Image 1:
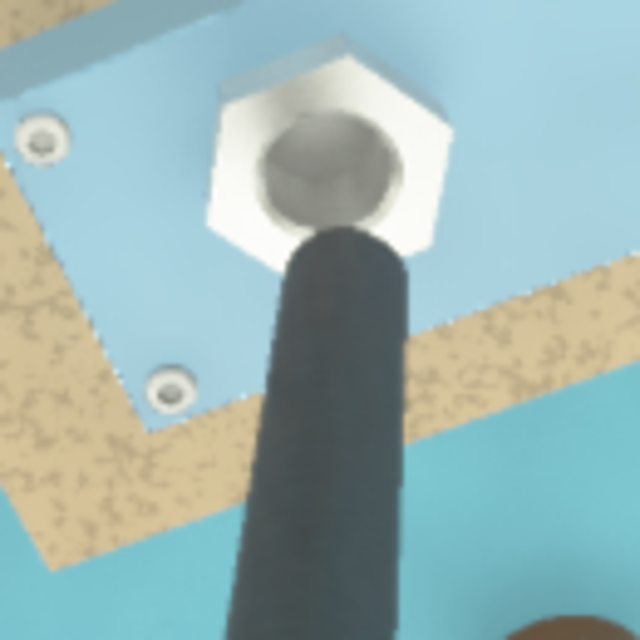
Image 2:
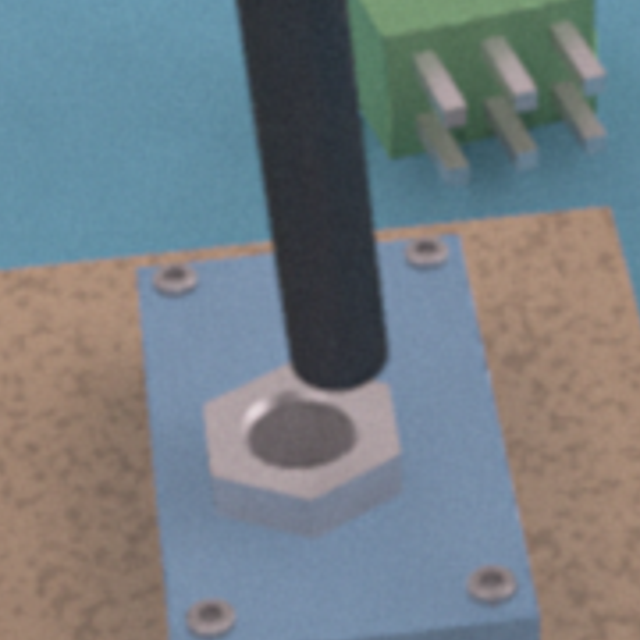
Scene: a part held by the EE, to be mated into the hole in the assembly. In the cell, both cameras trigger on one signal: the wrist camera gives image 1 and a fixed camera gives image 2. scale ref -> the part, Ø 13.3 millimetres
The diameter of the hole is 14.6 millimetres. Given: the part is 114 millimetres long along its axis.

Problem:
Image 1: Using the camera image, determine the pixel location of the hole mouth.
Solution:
(328, 177)
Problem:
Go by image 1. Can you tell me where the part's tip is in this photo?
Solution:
(345, 282)
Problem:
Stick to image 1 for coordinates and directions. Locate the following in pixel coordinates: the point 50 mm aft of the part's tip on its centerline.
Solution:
(315, 587)
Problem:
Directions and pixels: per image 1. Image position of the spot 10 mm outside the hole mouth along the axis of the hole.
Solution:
(336, 218)
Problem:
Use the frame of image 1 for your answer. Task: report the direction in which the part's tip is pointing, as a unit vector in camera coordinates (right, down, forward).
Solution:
[0.15, -0.43, 0.89]
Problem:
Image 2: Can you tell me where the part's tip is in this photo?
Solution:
(339, 355)
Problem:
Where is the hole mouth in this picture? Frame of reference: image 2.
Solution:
(301, 429)
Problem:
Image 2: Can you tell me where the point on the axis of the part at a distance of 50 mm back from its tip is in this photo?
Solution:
(302, 79)
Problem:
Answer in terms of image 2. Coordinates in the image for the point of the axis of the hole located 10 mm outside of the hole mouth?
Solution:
(296, 371)
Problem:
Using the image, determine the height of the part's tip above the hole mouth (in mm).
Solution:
13.3 mm
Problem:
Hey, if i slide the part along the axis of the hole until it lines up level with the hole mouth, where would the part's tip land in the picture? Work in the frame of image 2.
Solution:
(345, 431)
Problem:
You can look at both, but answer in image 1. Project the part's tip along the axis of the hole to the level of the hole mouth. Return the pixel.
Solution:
(333, 224)
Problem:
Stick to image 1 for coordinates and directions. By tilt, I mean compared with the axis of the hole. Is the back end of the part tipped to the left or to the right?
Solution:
left
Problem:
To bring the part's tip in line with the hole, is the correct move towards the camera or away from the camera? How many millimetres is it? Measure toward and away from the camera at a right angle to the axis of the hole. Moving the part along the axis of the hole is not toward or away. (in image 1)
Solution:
Towards, 6.0 mm
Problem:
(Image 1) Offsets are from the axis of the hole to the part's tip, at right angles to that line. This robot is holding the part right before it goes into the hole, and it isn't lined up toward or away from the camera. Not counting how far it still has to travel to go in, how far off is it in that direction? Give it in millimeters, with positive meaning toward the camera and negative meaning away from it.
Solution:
-6.0 mm
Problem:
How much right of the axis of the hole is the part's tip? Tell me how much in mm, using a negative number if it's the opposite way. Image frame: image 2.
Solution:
5.8
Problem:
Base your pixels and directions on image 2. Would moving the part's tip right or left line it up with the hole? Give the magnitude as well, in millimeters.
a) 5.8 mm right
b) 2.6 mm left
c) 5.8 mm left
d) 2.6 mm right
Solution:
c
